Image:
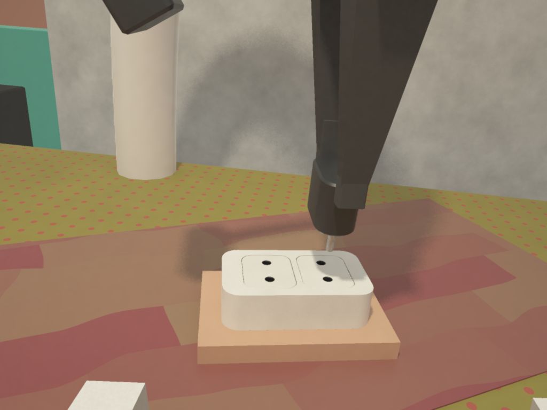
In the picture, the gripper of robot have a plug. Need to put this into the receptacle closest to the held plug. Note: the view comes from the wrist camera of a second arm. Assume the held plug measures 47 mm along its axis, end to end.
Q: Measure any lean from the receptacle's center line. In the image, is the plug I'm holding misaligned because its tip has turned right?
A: No
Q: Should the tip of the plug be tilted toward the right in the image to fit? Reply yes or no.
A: yes
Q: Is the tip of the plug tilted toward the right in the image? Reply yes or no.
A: no
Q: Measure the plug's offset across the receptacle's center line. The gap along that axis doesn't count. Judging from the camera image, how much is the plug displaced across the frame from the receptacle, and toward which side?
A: 1.1 mm toward the left
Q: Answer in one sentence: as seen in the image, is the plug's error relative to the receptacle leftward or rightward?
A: Its error is leftward.
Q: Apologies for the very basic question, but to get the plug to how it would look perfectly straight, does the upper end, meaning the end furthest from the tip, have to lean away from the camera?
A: Yes
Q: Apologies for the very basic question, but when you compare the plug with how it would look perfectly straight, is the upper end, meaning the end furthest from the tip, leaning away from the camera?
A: No
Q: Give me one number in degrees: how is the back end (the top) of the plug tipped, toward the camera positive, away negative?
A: +6°
